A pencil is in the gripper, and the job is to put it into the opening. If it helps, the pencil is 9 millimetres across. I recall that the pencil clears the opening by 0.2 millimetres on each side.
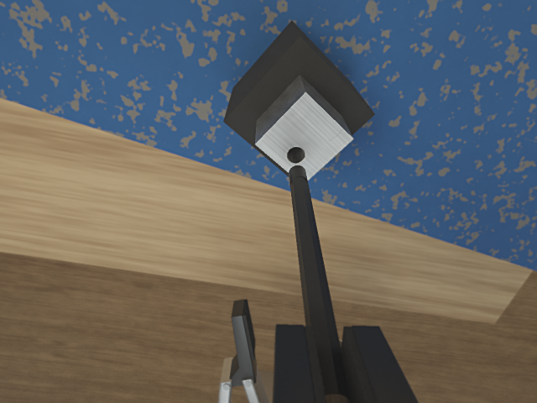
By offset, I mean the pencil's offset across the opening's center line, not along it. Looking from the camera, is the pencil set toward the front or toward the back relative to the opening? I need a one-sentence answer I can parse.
It is set toward the back.
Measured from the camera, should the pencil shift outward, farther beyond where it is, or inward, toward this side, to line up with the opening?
Inward
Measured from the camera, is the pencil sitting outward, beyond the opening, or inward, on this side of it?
Outward
